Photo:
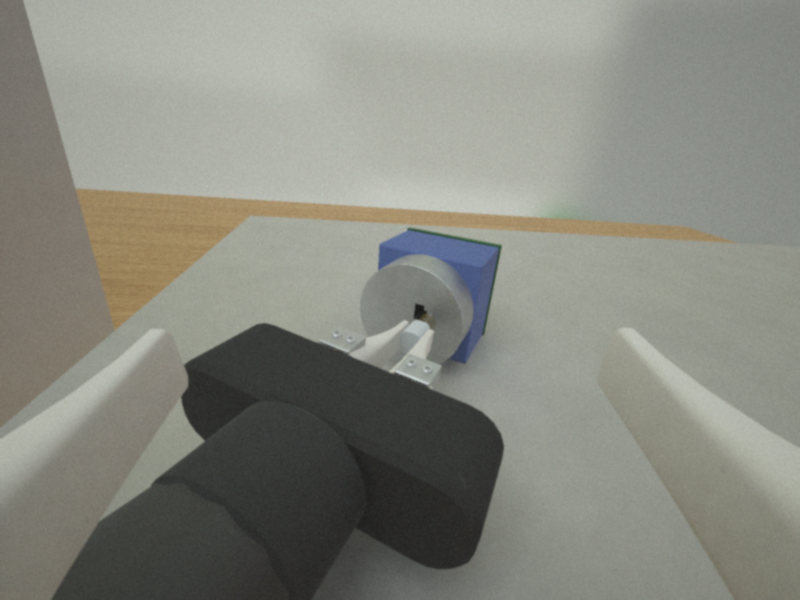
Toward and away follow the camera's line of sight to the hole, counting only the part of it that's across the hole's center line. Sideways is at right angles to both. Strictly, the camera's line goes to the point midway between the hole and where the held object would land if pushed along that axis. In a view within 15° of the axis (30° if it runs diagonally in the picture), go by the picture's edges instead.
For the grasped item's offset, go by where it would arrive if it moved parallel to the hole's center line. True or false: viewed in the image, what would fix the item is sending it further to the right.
False

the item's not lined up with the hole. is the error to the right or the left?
to the right

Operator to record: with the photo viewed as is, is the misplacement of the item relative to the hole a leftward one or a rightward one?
Rightward
